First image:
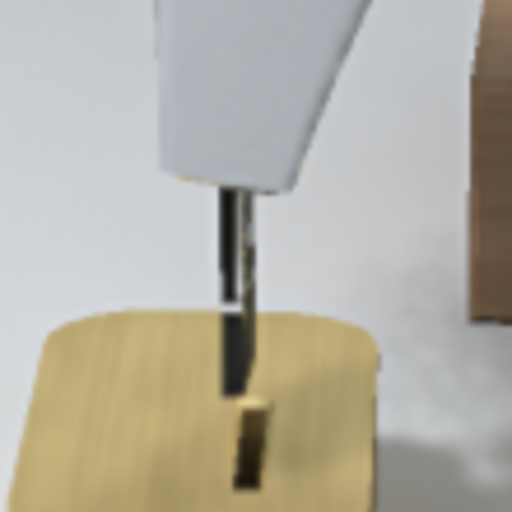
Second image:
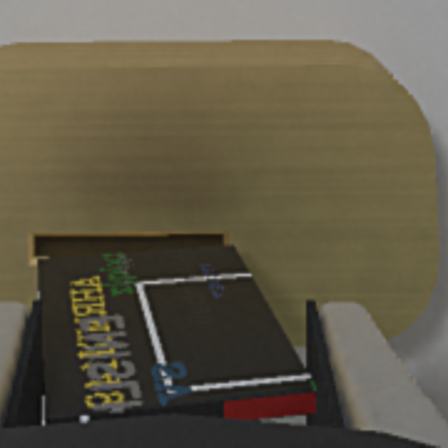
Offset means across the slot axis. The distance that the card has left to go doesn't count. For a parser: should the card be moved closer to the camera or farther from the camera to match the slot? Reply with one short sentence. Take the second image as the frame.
It should be moved farther from the camera.
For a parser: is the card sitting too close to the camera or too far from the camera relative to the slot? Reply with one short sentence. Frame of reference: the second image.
It is too close to the camera.
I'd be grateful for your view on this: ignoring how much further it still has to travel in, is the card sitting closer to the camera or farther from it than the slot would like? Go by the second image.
closer
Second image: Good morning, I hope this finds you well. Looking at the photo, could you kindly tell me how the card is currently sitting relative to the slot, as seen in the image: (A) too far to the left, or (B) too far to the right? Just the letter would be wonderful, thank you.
B
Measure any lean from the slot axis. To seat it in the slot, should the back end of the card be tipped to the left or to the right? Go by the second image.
left
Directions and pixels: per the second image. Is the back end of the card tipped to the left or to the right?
right
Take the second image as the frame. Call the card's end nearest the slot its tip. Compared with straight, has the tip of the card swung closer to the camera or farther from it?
farther
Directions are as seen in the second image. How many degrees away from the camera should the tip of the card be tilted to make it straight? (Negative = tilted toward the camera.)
-2.6°
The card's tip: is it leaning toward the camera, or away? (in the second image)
away
